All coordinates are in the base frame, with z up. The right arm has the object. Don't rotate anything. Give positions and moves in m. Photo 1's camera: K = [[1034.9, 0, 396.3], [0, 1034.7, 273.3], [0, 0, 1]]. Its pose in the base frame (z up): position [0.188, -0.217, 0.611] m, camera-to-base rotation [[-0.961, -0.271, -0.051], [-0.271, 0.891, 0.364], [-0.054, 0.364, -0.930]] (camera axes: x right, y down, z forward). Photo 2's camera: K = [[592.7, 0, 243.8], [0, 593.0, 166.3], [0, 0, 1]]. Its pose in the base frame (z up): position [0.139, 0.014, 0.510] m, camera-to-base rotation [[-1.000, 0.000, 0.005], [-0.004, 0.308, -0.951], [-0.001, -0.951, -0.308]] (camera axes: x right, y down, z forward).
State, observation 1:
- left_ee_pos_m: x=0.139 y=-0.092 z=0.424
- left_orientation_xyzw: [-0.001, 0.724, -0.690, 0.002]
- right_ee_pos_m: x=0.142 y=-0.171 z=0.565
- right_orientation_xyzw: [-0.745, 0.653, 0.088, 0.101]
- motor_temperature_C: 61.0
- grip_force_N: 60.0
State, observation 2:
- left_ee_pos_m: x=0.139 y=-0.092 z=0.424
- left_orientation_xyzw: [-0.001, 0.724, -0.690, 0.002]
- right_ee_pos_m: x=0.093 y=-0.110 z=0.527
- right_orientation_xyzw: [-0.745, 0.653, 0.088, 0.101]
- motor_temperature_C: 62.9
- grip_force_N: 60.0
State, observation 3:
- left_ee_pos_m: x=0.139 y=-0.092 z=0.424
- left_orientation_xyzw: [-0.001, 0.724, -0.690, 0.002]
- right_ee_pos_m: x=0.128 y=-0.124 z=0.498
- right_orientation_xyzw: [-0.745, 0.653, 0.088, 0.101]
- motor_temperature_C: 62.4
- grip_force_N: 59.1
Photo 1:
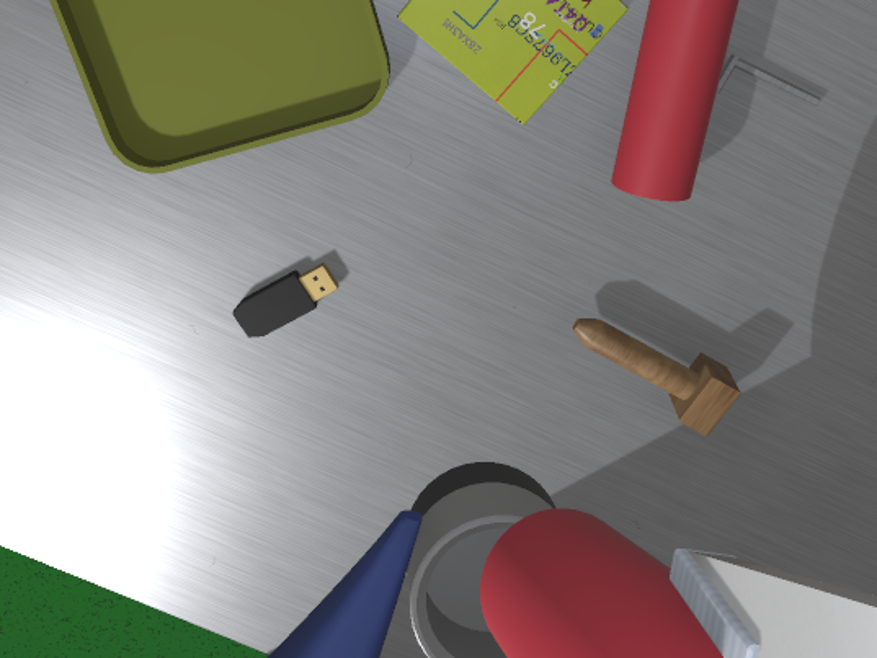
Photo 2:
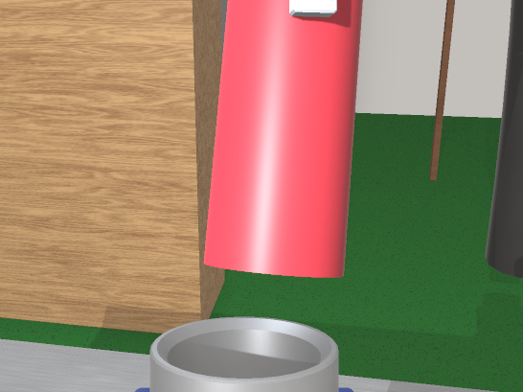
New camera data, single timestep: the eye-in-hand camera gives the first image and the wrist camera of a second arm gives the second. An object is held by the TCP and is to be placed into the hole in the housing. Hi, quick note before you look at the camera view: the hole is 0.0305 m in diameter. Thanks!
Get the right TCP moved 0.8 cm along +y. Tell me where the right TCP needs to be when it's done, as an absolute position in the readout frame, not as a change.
x=0.128 y=-0.116 z=0.498
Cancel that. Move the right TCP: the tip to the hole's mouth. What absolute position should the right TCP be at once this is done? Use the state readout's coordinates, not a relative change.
x=0.134 y=-0.110 z=0.489
